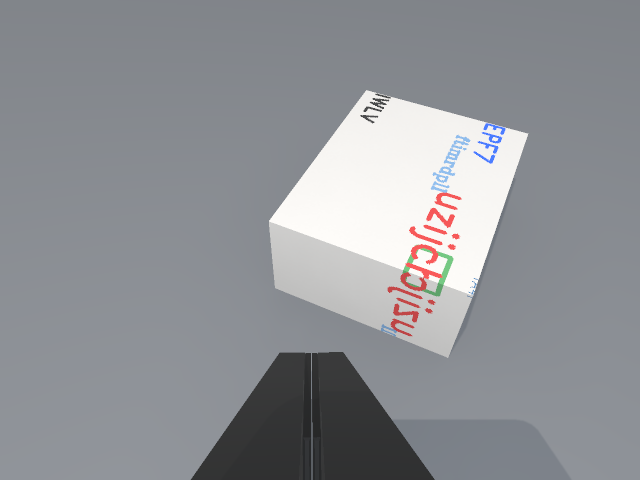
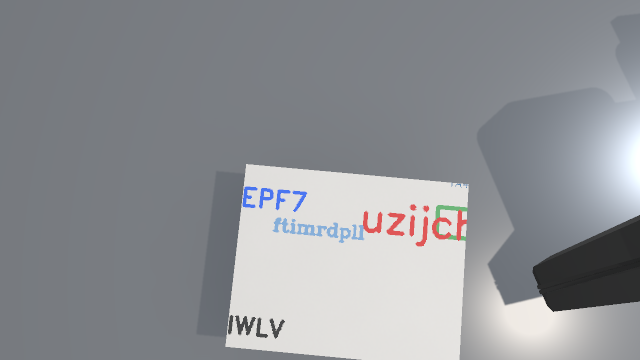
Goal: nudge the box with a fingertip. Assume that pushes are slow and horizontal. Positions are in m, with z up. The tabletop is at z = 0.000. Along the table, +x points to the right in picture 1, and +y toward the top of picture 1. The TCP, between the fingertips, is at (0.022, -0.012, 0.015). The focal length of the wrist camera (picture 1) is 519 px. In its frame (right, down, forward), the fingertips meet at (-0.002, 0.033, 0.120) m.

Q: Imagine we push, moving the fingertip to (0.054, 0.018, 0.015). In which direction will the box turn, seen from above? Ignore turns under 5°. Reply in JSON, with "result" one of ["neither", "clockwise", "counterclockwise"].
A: {"result": "counterclockwise"}

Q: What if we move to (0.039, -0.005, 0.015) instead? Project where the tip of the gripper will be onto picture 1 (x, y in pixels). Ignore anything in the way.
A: (384, 356)
